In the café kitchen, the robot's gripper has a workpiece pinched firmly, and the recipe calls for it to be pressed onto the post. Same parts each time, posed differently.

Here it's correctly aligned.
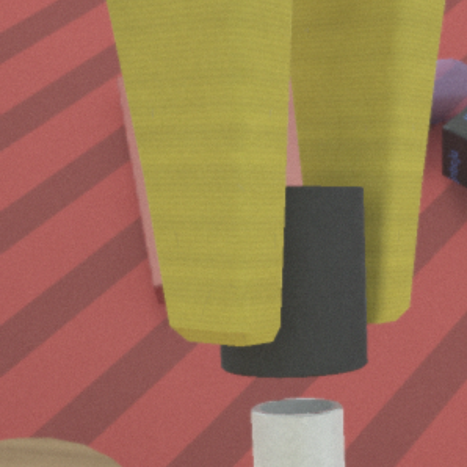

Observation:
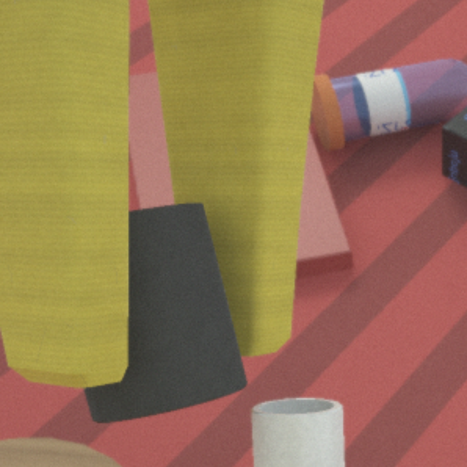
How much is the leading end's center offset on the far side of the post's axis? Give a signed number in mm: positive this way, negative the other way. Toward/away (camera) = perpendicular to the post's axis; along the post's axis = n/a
-3.2

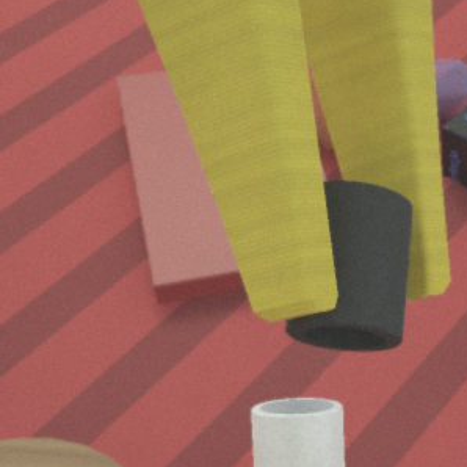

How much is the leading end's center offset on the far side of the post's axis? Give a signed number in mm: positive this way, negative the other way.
28.4

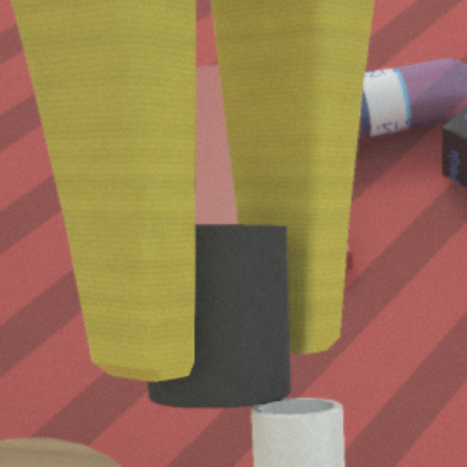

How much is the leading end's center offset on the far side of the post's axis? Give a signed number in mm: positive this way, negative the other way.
7.7

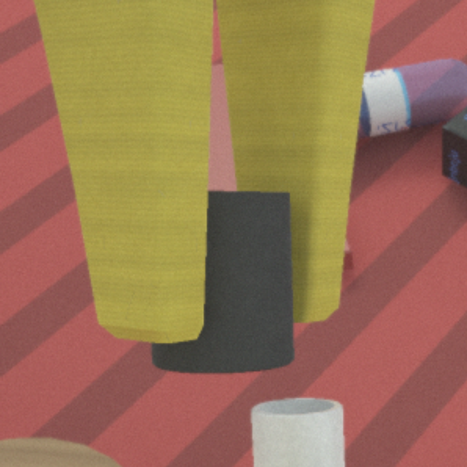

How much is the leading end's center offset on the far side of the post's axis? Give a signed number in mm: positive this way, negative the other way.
8.8

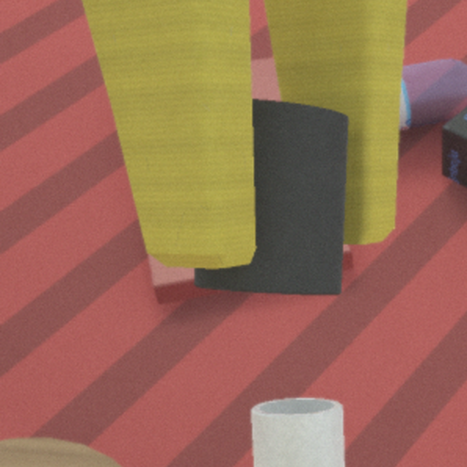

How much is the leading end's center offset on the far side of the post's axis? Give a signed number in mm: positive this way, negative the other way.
2.7

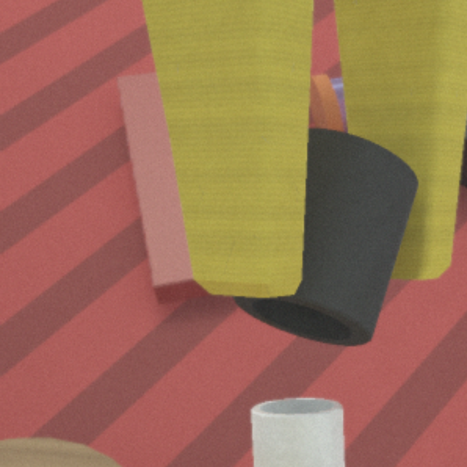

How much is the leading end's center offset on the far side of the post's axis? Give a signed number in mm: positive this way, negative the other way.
1.1

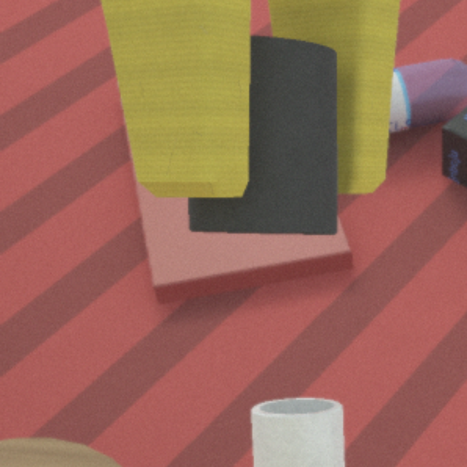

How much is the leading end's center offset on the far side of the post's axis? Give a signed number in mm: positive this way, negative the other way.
2.9
